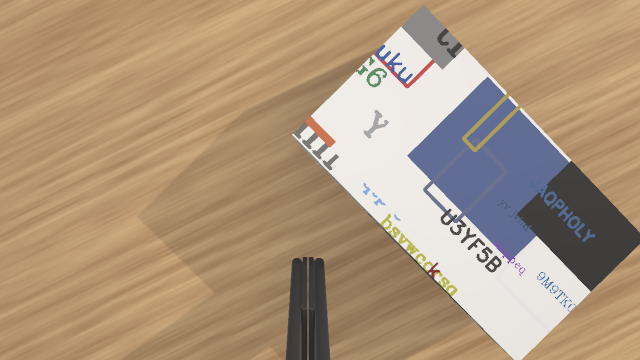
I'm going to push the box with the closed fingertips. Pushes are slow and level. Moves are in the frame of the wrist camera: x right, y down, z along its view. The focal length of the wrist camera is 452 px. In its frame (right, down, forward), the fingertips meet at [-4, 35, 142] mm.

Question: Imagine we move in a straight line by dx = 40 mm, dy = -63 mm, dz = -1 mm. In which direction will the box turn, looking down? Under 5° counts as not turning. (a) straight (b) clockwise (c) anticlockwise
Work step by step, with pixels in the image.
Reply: The push goes from [308, 289] to [437, 89].
In the image, it goes mostly up.
The center of mass is at [452, 184]. Projected to the push's height, it's at [446, 183].
The push's line passes left of the center of mass.
Pushing up, left of the center of mass, turns it clockwise.
Answer: b
